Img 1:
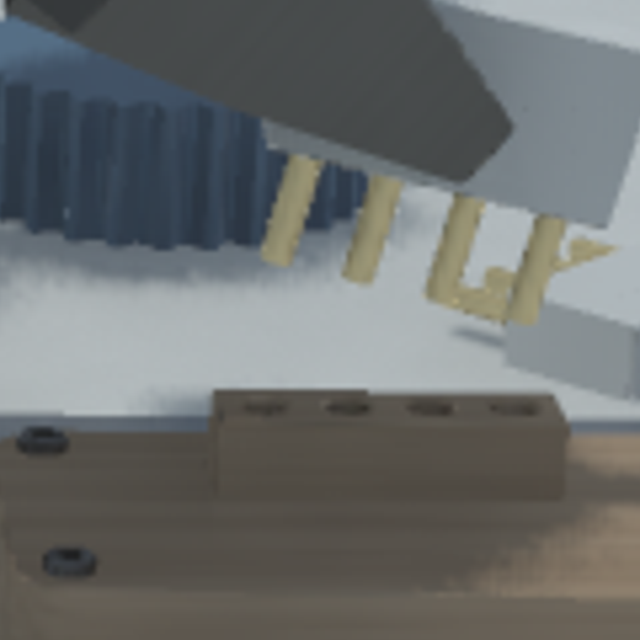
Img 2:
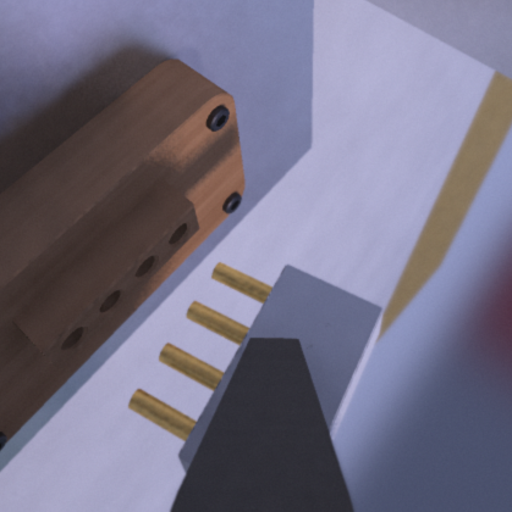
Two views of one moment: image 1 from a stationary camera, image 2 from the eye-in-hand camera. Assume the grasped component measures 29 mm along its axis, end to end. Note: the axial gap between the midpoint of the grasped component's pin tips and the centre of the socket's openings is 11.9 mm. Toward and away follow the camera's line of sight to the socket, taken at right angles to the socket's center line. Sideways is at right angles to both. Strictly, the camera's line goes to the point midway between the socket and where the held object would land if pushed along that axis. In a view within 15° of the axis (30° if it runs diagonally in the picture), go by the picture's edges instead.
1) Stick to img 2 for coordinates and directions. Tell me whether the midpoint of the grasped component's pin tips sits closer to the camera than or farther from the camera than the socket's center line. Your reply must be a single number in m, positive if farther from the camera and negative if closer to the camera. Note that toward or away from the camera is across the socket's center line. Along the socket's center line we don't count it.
0.000
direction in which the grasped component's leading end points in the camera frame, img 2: [-0.88, -0.32, 0.34]
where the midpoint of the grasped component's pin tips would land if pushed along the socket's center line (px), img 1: (388, 405)
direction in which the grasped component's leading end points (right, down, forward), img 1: [-0.21, 0.90, 0.37]
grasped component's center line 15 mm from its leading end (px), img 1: (443, 142)
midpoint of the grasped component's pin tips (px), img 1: (397, 289)
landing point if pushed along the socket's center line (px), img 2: (129, 285)

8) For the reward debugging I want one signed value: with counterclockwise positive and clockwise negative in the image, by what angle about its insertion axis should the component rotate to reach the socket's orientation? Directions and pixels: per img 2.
4.3°

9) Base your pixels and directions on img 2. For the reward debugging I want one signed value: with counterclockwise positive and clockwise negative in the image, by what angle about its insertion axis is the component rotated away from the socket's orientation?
-4.3°
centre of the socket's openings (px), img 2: (129, 285)
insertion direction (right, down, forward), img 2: [-0.76, -0.49, 0.43]
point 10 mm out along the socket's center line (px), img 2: (170, 322)
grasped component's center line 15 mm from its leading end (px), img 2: (258, 372)

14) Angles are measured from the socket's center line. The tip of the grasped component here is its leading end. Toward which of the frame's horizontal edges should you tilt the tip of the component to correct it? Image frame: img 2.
Toward the top edge

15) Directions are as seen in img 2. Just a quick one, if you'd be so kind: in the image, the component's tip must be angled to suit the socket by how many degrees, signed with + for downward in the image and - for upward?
-13.1°
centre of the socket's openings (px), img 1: (389, 405)
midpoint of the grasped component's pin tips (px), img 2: (178, 330)
